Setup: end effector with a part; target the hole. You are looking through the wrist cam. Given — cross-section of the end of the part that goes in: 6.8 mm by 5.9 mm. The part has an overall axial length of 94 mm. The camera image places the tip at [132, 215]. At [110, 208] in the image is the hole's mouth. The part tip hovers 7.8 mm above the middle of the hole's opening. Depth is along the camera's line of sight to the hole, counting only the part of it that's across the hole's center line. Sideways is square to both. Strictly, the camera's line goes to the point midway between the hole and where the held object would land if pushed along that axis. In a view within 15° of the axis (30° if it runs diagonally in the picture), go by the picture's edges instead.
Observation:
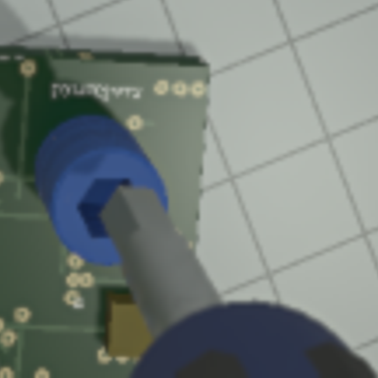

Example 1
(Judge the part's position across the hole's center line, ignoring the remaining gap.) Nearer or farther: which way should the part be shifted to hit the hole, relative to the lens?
Farther

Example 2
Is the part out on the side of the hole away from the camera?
No

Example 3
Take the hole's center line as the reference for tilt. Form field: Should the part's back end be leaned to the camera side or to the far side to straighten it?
The back end should be leaned 3° to the far side.

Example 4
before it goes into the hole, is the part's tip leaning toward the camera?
no

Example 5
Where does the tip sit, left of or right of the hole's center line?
right

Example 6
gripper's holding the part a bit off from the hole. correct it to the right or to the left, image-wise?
to the left
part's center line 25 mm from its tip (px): [200, 343]
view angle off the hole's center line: 28°
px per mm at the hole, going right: 9.6
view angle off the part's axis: 26°
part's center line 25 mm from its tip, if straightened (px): [212, 353]
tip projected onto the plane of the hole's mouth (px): [113, 181]
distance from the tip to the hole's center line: 3 mm
